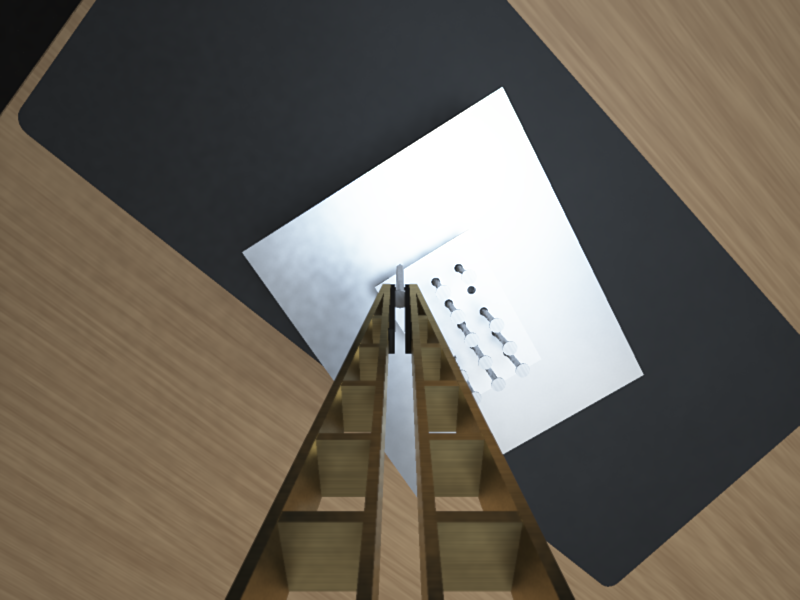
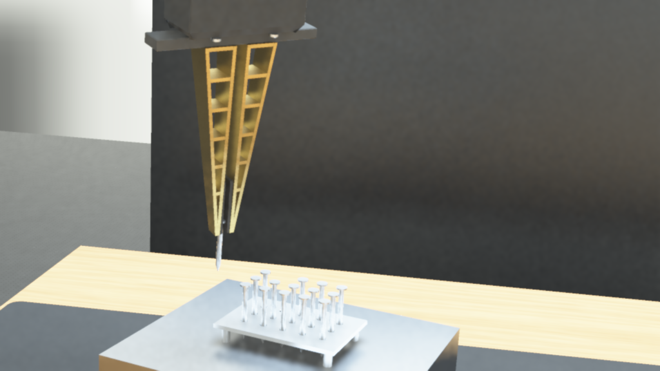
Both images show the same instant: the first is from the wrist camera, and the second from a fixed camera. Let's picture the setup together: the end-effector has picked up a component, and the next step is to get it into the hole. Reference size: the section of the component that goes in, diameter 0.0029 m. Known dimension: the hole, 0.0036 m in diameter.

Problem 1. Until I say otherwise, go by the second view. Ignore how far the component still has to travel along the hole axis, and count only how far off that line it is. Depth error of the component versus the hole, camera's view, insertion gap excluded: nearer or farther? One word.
nearer
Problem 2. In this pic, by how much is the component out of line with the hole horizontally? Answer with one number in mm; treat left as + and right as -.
+39.6 mm
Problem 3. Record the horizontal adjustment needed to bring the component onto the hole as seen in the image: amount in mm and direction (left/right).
39.6 mm right
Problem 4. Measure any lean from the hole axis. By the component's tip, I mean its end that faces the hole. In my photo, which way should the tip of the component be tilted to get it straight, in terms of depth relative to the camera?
Toward the camera
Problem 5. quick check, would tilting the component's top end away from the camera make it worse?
no
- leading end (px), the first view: [400, 264]
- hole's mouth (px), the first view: [471, 290]
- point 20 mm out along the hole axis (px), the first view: [481, 300]
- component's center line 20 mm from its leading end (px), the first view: [400, 282]
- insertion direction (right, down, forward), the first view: [-0.07, -0.24, 0.97]
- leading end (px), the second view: [217, 270]
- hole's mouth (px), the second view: [282, 310]
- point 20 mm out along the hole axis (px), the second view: [283, 279]
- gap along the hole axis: 25.9 mm
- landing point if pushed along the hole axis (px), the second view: [216, 311]
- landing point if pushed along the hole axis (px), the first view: [396, 255]
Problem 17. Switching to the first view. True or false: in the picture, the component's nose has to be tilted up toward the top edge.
False
